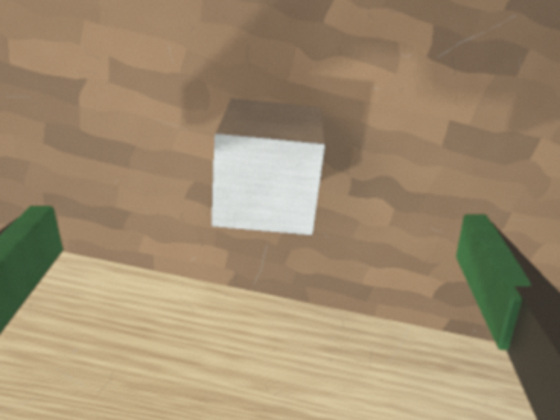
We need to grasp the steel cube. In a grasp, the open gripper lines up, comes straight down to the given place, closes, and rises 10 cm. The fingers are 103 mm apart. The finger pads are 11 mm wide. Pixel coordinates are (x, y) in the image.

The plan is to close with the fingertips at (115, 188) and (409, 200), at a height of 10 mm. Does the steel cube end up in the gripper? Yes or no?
Yes
